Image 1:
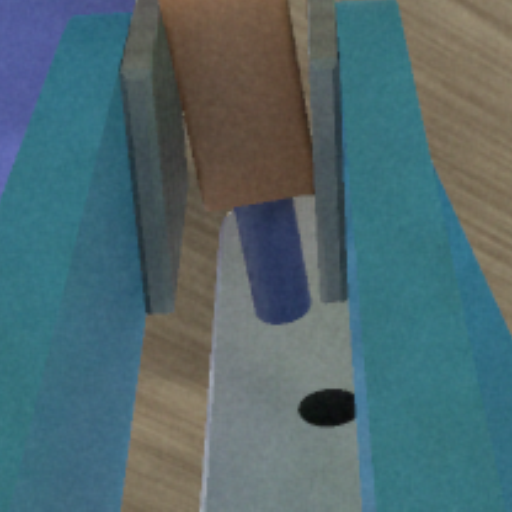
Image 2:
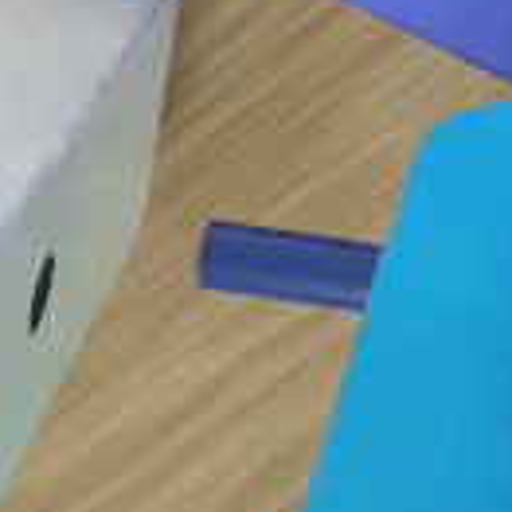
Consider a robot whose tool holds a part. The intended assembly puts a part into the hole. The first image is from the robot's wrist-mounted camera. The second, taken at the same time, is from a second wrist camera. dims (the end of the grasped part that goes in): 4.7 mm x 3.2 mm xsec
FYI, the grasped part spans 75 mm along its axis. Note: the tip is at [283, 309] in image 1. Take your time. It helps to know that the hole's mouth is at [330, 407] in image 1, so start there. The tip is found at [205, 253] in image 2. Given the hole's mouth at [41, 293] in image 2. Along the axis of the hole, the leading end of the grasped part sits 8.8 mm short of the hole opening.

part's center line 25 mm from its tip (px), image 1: [237, 67]
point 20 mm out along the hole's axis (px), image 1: [321, 214]
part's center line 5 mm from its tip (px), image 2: [285, 265]
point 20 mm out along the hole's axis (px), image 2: [368, 352]
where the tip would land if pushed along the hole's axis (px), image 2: [60, 226]
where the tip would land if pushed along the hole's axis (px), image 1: [288, 390]

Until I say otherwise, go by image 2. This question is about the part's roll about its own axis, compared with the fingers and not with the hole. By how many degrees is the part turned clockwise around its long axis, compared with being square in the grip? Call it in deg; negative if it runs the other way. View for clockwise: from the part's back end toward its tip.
-3

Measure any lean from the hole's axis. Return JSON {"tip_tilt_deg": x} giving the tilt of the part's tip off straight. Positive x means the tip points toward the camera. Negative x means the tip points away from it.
{"tip_tilt_deg": -6}

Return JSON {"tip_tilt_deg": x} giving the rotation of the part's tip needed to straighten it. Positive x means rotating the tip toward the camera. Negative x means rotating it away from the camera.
{"tip_tilt_deg": 6}

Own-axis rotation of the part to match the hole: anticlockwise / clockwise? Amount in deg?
clockwise, 3°
